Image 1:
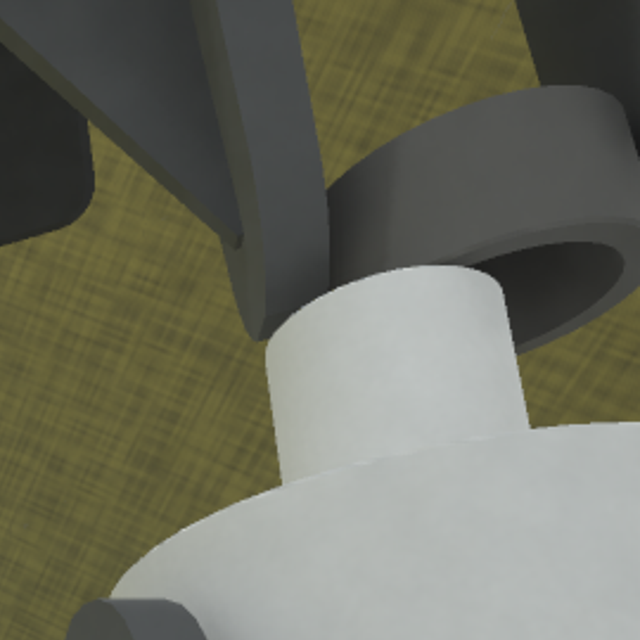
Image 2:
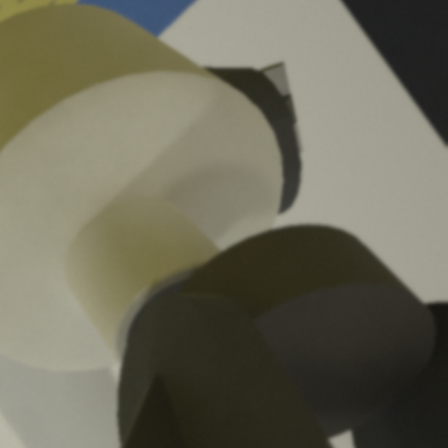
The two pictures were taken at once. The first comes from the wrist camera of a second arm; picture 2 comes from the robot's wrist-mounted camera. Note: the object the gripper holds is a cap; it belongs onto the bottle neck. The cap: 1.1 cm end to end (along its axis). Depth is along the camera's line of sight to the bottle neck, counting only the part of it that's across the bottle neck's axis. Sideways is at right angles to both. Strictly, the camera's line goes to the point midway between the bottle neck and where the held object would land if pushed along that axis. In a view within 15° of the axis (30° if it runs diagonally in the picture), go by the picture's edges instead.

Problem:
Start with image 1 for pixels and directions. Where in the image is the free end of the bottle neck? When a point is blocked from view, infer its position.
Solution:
[378, 327]
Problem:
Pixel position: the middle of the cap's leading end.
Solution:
[485, 312]
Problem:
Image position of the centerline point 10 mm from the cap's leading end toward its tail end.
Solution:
[456, 204]
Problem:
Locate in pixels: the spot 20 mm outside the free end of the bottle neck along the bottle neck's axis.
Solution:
[343, 121]
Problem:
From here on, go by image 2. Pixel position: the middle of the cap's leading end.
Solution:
[264, 310]
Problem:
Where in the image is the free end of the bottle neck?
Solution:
[185, 326]
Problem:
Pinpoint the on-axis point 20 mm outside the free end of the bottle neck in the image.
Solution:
[278, 440]
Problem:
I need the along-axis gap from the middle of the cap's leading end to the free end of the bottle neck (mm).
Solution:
1.1
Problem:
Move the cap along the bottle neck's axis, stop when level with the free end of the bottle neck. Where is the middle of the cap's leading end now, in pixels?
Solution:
[259, 305]
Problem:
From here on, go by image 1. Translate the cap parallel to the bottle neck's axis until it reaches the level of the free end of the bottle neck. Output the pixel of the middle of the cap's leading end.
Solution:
[487, 324]
